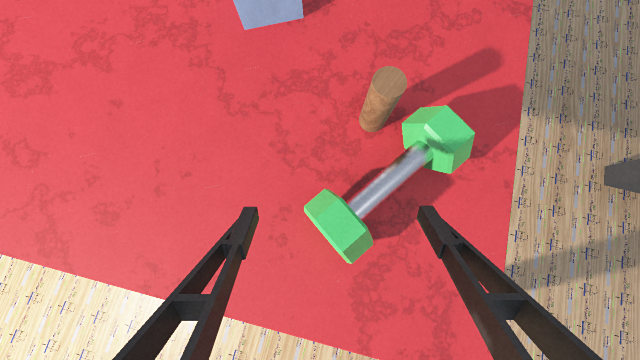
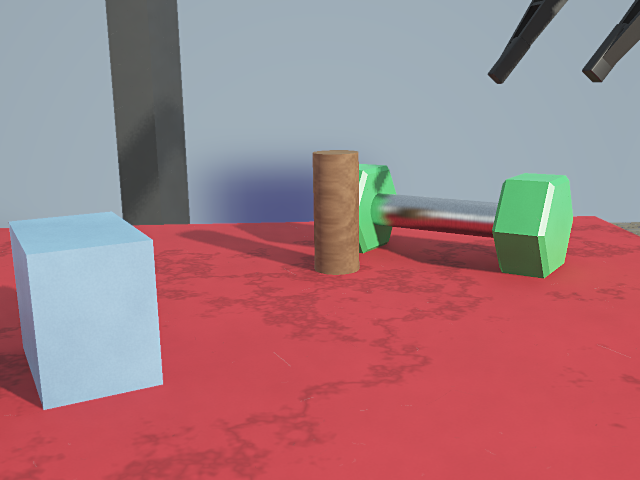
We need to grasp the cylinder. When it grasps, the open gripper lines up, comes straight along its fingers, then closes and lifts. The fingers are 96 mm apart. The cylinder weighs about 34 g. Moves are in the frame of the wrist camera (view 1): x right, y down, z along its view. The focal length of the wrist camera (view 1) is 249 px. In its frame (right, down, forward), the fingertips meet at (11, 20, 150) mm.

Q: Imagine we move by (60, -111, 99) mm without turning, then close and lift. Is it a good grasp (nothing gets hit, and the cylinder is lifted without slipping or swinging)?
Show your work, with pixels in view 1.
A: Open fingertips: (342, 88) and (438, 88)
Their height above the table: 47 mm
Way in: clear.
The fingers overlap it by 42 mm from their tips.
Width at the pads: 32 mm
Once gripped, the pads press on it head-on.
Weight: about 34 g
Center of mass: (379, 103)
The pads can hold that.
Answer: Yes

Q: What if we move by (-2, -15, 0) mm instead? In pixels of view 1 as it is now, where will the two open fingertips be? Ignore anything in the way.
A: (255, 188) and (415, 187)

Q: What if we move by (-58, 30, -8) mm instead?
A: (154, 267) and (321, 266)
